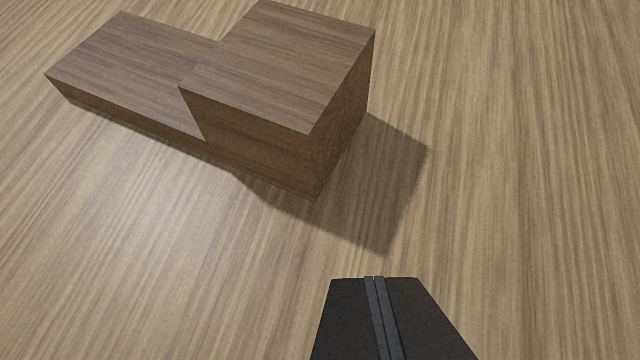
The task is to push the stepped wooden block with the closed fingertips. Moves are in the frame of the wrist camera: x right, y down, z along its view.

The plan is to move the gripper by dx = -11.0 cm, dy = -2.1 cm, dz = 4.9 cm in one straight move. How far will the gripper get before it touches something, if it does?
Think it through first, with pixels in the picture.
Path of the gripper's tip: [373, 288] to [67, 194]
Height above the table: 4.0 cm to 1.3 cm
Nothing is in the way.
Answer: All the way

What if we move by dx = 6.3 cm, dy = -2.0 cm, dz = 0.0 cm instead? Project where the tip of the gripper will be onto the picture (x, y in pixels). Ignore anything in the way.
[630, 208]

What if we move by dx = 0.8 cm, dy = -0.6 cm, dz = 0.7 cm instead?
[398, 256]

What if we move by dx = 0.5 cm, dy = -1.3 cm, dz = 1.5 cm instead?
[381, 227]
